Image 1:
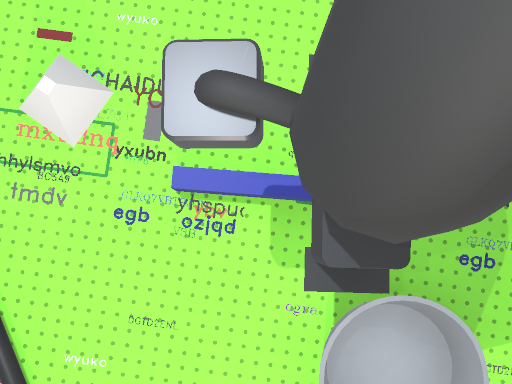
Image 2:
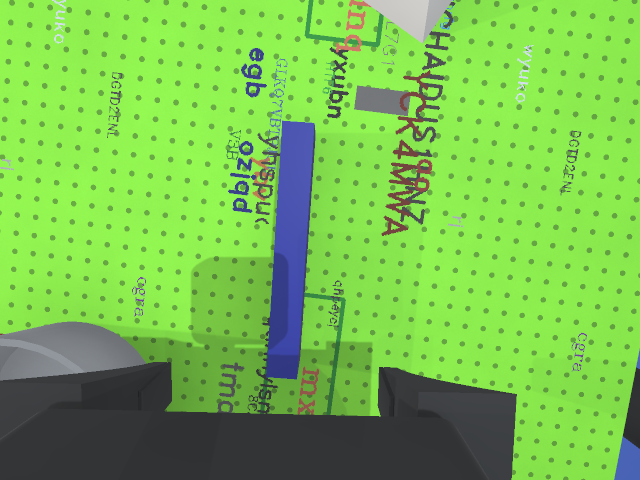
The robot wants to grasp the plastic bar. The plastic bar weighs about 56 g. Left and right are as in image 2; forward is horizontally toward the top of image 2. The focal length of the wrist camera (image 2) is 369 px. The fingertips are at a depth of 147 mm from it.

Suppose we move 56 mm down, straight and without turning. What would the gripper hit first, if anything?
Nothing
